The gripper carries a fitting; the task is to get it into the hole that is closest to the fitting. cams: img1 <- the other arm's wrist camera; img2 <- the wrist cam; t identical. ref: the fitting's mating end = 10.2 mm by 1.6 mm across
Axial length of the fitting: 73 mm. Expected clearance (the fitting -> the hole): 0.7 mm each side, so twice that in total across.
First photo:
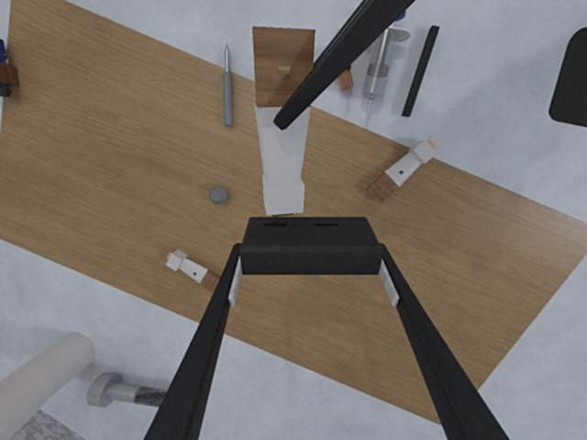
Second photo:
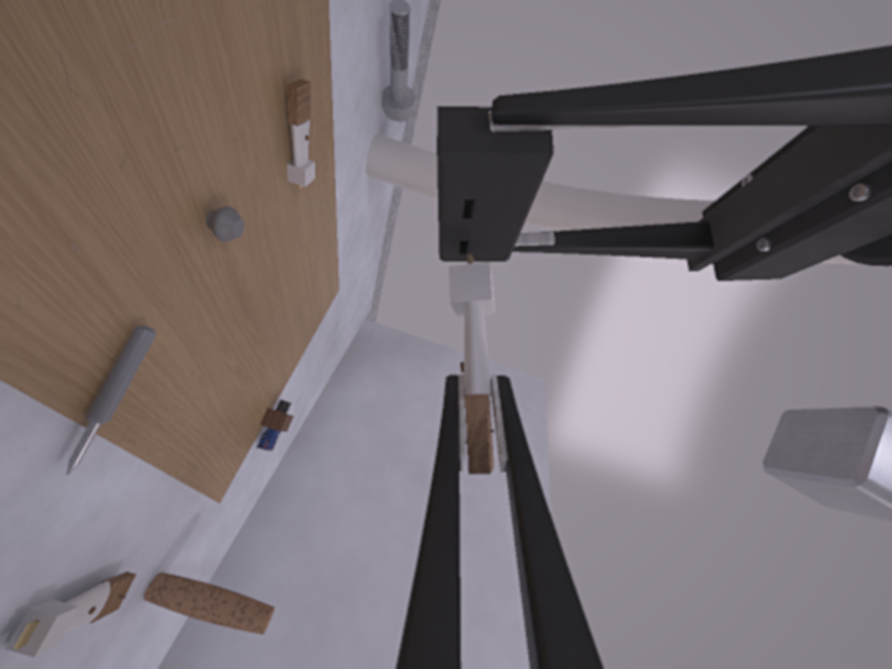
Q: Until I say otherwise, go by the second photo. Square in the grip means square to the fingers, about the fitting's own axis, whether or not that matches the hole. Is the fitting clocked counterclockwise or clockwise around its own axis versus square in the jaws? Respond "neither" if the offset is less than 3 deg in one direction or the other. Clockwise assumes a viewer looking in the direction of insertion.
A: counterclockwise
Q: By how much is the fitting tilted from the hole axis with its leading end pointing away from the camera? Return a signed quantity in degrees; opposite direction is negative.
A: 1
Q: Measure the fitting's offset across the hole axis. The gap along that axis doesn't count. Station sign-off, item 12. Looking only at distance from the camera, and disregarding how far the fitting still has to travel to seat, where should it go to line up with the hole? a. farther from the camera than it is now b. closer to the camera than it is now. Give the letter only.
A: a
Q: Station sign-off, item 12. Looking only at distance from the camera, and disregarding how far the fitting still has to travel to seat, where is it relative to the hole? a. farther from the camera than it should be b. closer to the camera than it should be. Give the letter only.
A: b
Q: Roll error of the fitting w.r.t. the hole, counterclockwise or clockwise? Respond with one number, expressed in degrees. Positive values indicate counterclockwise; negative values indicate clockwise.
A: 11
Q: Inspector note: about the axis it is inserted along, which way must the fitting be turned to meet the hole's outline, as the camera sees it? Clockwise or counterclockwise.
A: clockwise
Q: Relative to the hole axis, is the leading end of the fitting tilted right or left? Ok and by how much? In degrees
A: left, 2 deg
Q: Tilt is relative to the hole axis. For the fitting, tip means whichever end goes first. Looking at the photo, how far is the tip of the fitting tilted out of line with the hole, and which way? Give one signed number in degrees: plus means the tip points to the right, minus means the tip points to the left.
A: -2°
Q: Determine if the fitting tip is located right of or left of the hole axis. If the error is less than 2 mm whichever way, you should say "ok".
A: right
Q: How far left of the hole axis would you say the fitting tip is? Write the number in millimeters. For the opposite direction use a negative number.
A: -3
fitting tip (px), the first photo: (282, 215)
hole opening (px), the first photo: (275, 224)
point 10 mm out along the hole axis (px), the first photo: (274, 206)
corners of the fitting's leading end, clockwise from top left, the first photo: (272, 215), (292, 213), (292, 215), (272, 216)
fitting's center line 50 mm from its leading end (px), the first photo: (283, 103)
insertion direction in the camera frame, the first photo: [0.00, 0.85, 0.52]
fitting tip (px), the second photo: (471, 260)
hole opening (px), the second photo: (463, 248)
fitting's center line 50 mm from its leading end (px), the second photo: (478, 399)
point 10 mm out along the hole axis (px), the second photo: (463, 273)
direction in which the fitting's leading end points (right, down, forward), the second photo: [-0.03, -0.97, 0.25]
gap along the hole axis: 7 mm
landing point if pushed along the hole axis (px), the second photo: (470, 243)
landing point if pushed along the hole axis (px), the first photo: (282, 226)
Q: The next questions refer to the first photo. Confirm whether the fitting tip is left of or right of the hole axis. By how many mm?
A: right, 4 mm
